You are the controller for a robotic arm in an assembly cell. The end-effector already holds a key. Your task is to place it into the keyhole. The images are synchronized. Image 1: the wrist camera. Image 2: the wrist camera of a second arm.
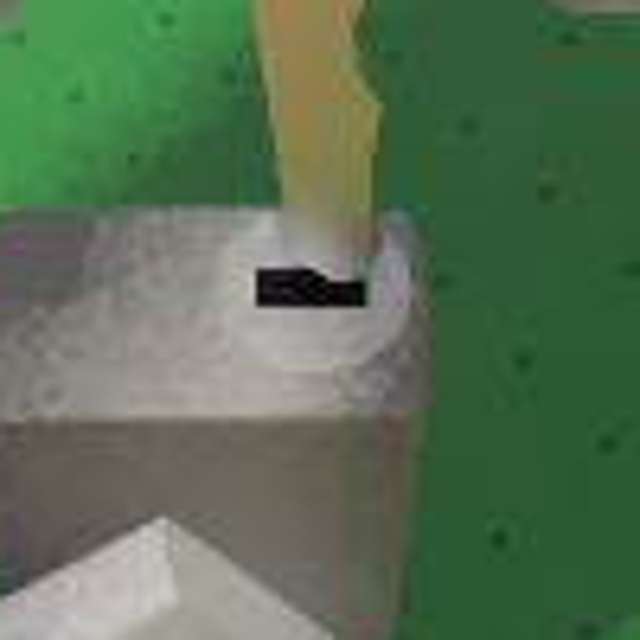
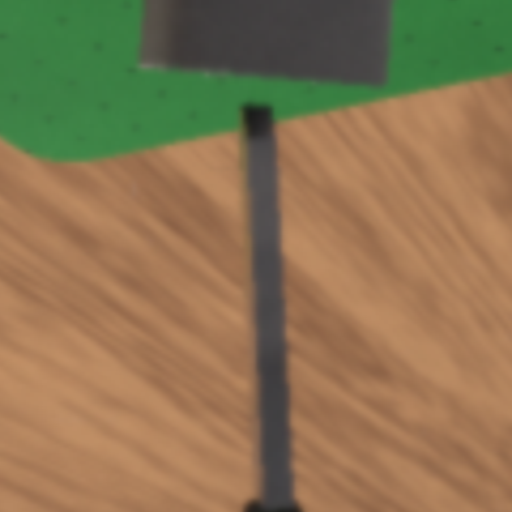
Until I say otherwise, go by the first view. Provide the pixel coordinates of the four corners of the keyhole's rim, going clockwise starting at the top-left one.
(256, 268), (367, 268), (369, 307), (257, 308)
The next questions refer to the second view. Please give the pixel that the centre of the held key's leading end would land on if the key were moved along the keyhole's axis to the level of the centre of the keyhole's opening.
(257, 76)
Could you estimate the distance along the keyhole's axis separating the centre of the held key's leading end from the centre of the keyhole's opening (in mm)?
2.4 mm
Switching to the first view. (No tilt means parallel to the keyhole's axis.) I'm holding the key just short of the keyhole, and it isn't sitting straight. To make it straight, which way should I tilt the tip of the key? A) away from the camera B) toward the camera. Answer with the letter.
A
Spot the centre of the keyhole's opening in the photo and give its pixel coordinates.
(312, 288)
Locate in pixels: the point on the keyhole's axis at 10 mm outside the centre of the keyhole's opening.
(319, 199)
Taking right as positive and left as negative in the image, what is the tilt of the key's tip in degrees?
8°
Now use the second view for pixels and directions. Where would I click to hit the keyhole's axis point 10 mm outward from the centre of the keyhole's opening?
(248, 199)
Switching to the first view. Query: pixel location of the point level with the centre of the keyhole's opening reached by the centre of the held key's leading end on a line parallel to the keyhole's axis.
(346, 285)
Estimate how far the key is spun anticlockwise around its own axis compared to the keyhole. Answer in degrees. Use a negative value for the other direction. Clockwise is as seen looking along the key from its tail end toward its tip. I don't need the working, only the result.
2
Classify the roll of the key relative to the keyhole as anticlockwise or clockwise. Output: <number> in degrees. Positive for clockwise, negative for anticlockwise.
-2
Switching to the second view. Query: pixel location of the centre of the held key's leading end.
(254, 105)
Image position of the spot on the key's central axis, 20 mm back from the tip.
(266, 352)
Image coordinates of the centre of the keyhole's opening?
(258, 76)
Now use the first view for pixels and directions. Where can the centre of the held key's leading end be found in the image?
(347, 264)
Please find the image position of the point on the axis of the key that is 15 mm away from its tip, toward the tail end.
(326, 106)
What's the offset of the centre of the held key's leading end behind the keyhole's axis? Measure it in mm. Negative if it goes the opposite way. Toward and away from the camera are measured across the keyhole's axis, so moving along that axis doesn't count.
0.4
